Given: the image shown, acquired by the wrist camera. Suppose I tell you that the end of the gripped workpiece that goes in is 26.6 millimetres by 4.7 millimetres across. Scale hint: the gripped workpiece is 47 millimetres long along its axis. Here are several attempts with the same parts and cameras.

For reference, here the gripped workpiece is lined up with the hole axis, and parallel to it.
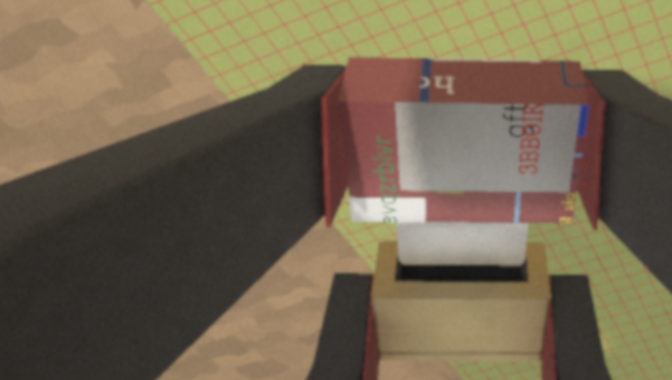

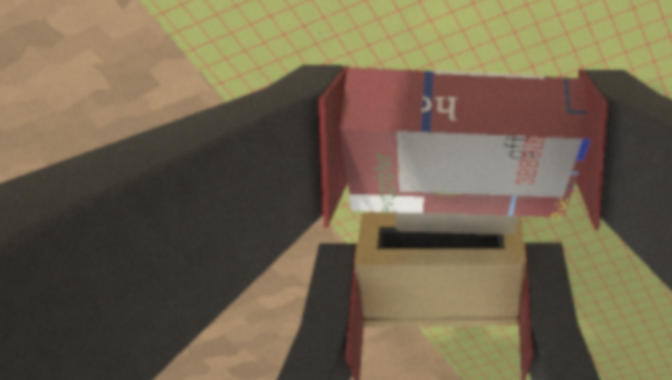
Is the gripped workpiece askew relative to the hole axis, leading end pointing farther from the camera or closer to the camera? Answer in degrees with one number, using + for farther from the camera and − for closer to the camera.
+16.4
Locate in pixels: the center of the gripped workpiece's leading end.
[455, 223]
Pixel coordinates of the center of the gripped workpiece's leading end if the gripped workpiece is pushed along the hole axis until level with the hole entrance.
[455, 237]
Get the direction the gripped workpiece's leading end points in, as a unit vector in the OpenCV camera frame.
[-0.08, 0.59, 0.81]
